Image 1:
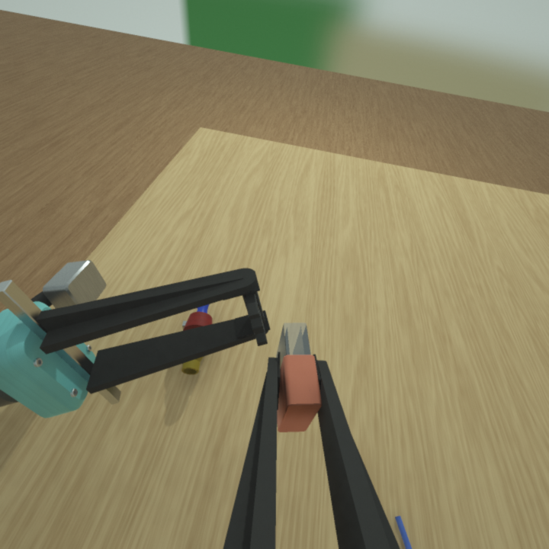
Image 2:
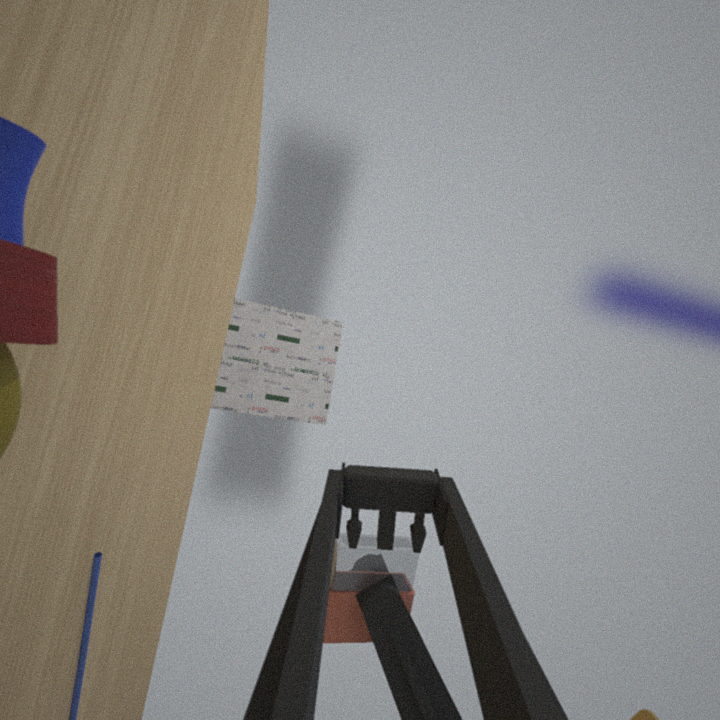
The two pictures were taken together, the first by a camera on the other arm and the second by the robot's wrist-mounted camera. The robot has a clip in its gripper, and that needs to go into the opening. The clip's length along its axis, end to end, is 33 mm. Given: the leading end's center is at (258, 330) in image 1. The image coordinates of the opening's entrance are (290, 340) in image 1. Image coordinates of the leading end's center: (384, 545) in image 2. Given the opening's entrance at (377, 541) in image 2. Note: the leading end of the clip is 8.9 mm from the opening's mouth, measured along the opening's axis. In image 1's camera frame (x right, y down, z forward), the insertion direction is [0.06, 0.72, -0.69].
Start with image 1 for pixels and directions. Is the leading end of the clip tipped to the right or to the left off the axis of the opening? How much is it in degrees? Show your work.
Leading end at (258, 330)
30 mm back along its center line: (251, 296)
If it were straight, that would be at (257, 291)
The difference has a component of 6.6 px to the left
At about 1.48 px/mm, that's 6.6 / 1.48 = 4.5 mm
Its back end leans asin(4.5 / 30) = 9° that way, so its leading end points to the right
So: Right, 9°
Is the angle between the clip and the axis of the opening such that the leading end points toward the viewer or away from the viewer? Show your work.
Leading end at (258, 330)
30 mm back along its center line: (251, 296)
If it were straight, that would be at (257, 291)
The difference has a component of 4.0 px away from the viewer
At about 0.92 px/mm, that's 4.0 / 0.92 = 4.3 mm
Its back end leans asin(4.3 / 30) = 8° that way, so its leading end points toward the viewer
So: Toward
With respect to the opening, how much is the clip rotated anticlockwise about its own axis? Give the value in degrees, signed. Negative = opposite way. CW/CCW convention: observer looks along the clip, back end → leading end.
-14
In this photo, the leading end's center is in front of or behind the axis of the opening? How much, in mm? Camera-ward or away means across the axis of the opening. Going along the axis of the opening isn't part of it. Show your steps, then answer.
Image 1: leading end at (258, 330), opening at (290, 340)
Image 2: leading end at (384, 545), opening at (377, 541)
Let g be the gap along the axis, d the offset away from image 1's camera, and s the offset to the right in image 1
s ≈ -18.2 mm
In image 1 it looks 7.6 mm out along the axis: 0.87 g - 0.49 d - 0.03 s = 7.6
In image 2 it looks 3.2 mm across the axis (right is positive): -0.97 d - 0.25 s = 3.2
Solving: g = 8.9 mm, d = 1.4 mm
So: Behind, 1.4 mm
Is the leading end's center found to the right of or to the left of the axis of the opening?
Left
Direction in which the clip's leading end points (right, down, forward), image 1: [0.20, 0.60, -0.77]
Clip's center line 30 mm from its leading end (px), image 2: (390, 478)
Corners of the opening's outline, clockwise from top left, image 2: (340, 535), (407, 538), (413, 548), (343, 544)
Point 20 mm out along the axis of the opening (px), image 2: (385, 499)
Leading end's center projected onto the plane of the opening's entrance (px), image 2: (380, 566)
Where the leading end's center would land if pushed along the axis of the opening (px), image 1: (258, 344)
